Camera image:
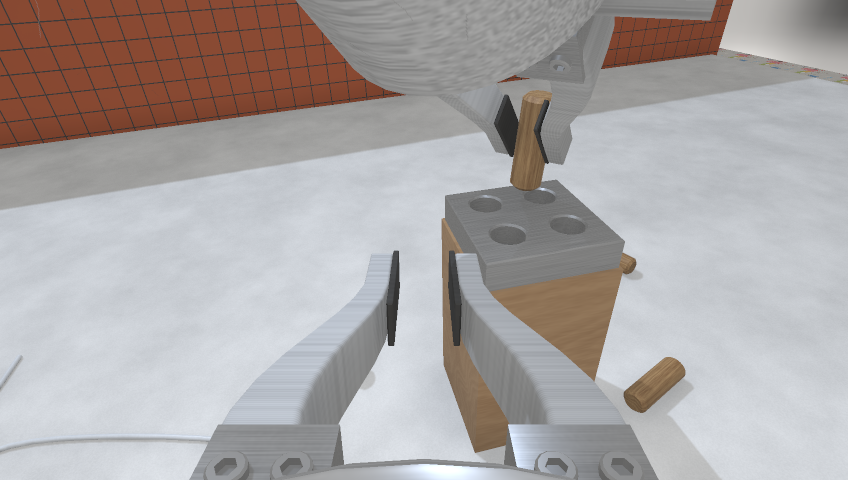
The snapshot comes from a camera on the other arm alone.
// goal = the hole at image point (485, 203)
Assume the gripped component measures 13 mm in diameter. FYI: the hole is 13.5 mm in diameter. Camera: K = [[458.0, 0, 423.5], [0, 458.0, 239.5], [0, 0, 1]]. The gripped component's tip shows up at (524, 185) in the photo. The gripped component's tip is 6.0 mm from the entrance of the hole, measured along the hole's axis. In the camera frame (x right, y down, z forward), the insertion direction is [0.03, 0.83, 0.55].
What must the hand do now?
Swing the gripped component's upper end 4° to the left, pivoting on its lower end. Shift the gripped component 1.56 cm to the left and 0.65 cm nearer to the camera. Then slide it straight in.
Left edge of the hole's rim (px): (470, 202)
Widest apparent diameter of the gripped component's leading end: 23 px
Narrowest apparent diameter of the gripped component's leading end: 10 px
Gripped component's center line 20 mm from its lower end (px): (532, 141)
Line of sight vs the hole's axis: 61°
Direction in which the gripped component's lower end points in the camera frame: [-0.03, 0.82, 0.57]
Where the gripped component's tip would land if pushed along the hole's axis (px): (523, 198)
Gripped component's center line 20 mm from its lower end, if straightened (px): (529, 140)
